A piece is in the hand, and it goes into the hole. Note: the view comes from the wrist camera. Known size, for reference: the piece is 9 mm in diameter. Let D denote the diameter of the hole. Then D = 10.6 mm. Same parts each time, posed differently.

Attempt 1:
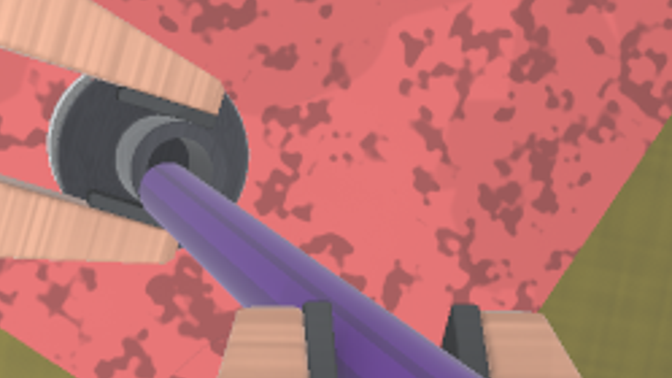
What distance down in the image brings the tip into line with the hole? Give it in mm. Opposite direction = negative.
-3.0
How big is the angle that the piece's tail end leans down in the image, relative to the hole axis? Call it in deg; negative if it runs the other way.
+3
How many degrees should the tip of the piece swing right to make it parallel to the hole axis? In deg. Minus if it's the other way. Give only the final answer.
+2
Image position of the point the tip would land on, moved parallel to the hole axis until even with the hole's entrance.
(165, 190)
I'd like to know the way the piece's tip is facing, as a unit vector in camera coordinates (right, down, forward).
[-0.21, -0.24, 0.95]

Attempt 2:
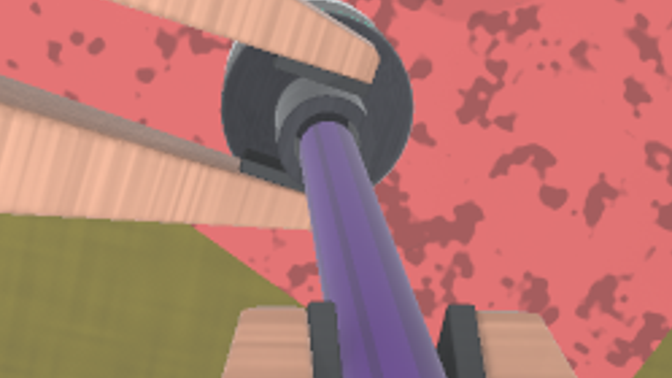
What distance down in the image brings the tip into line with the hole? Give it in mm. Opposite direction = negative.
-0.4
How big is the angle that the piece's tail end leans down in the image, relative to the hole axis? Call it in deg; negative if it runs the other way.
0
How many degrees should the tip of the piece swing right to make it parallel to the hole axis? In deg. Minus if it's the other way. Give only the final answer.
0
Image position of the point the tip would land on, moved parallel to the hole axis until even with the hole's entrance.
(326, 147)
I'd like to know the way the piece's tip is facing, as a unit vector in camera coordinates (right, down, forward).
[0.00, -0.30, 0.95]

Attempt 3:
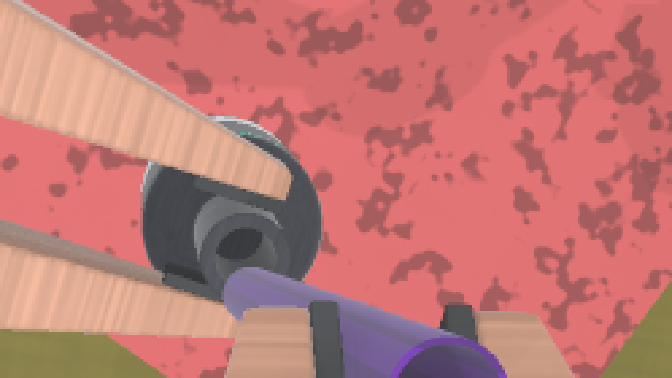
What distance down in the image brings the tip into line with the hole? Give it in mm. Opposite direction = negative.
-3.1
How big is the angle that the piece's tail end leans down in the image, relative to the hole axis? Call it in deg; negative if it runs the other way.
-8
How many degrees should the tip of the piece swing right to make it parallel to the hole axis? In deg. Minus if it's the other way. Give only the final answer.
+2
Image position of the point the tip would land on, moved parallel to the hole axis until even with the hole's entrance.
(244, 276)
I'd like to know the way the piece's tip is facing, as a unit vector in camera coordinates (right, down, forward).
[-0.10, -0.11, 0.99]

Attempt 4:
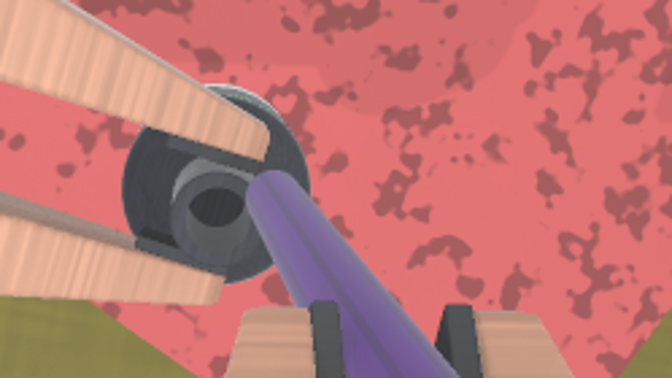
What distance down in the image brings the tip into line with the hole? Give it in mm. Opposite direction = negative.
+4.0
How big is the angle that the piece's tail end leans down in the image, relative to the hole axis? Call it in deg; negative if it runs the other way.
0
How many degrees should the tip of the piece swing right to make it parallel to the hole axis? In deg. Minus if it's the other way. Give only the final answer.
+2
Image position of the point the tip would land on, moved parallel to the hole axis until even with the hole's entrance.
(272, 195)
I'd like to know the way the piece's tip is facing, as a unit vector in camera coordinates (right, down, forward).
[-0.07, -0.24, 0.97]
